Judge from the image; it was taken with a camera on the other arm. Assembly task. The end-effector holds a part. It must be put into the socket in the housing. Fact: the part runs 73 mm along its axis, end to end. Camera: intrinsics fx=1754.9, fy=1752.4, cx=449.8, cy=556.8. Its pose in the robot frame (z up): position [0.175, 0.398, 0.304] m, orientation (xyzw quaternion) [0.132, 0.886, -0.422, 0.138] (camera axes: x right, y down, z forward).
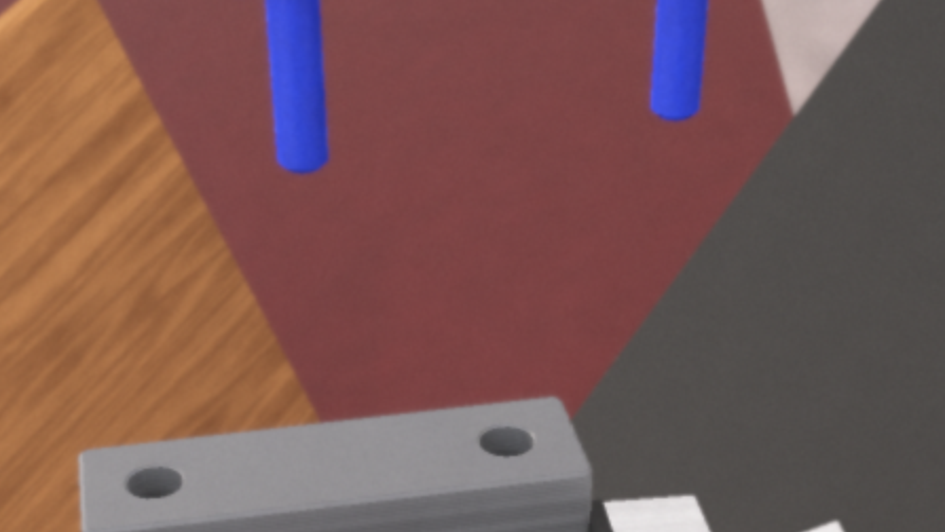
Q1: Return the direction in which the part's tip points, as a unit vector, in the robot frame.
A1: [0.35, 0.00, -0.94]
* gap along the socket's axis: 27.9 mm
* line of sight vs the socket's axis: 55.5°
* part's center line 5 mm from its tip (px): (494, 79)
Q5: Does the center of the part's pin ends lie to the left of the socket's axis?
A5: no
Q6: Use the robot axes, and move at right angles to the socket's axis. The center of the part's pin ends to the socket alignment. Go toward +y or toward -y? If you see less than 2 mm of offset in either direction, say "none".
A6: +y
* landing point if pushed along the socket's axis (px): (492, 430)
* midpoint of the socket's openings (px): (333, 459)
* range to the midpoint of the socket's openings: 15.4 cm
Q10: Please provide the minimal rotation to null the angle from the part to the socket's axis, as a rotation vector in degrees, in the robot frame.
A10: [0, 0, 0]
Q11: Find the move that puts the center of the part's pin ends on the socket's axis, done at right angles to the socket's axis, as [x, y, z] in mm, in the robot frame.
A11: [13.5, 2.7, 5.0]
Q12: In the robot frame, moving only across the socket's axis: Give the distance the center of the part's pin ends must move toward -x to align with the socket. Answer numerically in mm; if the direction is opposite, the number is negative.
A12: -13.5
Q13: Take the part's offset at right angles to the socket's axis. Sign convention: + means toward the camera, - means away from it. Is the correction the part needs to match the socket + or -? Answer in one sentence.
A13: The correction is +.
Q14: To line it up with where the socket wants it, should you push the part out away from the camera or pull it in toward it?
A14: Pull in
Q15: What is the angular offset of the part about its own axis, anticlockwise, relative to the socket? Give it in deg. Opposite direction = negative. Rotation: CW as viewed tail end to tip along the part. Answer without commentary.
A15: 6.1
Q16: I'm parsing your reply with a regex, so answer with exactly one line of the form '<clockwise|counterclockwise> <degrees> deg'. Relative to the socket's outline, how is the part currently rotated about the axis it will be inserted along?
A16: counterclockwise 6.1 deg
